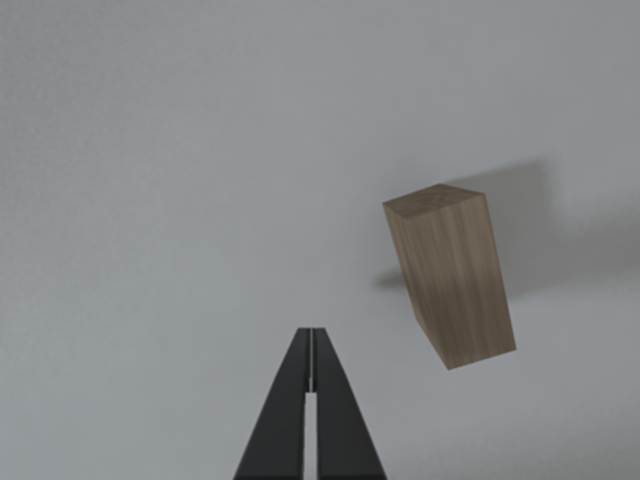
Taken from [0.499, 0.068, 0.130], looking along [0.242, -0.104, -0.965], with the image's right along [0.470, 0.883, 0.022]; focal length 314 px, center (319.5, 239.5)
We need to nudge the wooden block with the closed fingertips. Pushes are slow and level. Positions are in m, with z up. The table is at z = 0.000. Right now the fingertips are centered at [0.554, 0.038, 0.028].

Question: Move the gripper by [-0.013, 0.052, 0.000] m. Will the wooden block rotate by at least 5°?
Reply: Yes
